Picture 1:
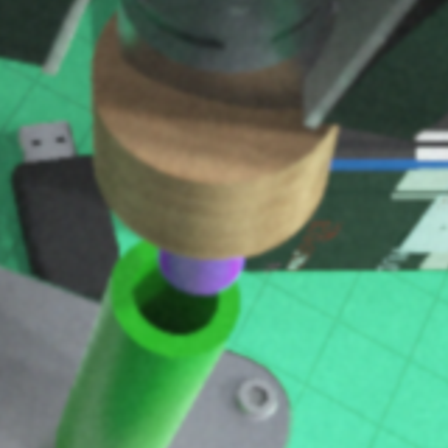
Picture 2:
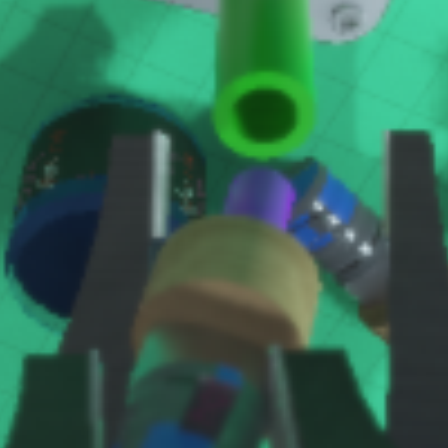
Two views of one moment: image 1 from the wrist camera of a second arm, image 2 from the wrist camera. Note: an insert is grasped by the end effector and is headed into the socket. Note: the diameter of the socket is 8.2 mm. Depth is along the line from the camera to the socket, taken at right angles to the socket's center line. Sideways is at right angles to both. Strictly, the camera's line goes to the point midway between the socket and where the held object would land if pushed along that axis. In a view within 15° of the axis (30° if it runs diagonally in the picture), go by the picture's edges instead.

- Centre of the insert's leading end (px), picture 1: (200, 257)
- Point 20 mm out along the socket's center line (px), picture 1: (221, 195)

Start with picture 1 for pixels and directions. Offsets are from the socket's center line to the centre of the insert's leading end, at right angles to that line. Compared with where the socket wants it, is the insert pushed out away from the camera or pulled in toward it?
Pulled in
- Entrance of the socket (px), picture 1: (175, 294)
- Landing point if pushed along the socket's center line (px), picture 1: (172, 315)
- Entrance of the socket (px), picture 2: (264, 115)
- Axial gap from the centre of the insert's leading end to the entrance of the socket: 1.3 cm
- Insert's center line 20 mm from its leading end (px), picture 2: (232, 298)

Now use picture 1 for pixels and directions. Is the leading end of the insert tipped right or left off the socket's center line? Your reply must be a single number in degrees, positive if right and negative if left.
+9

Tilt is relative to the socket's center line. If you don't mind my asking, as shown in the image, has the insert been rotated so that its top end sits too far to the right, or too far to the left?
Its top end sits 9° too far to the left.
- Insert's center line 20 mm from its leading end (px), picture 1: (211, 134)
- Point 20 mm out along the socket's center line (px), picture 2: (265, 214)
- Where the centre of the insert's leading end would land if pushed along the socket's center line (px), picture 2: (261, 130)
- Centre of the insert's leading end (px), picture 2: (262, 192)

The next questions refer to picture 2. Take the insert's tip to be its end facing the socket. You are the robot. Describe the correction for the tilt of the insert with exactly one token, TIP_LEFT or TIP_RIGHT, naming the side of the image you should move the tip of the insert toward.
TIP_LEFT

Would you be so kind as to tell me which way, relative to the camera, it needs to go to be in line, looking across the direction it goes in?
Toward the camera

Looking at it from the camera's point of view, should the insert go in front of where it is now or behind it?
front
